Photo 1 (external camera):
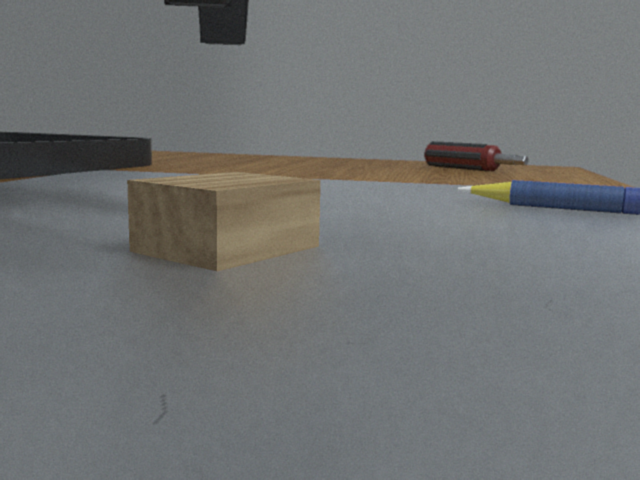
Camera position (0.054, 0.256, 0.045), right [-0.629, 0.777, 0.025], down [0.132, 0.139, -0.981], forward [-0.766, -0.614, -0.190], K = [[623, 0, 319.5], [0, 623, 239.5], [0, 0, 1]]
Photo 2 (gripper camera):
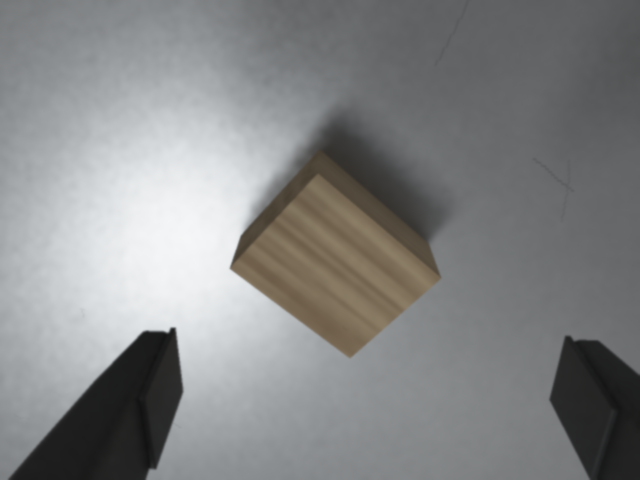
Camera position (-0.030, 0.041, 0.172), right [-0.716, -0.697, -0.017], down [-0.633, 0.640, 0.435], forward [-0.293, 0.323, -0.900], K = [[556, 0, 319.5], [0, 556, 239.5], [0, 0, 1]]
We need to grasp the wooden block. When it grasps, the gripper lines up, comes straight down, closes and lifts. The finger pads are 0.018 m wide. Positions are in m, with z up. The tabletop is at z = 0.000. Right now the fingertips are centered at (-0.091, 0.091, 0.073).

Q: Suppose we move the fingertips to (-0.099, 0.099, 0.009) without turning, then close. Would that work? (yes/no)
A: yes

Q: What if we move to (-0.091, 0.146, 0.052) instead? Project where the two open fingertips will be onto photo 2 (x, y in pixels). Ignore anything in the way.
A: (79, 422) and (367, 429)
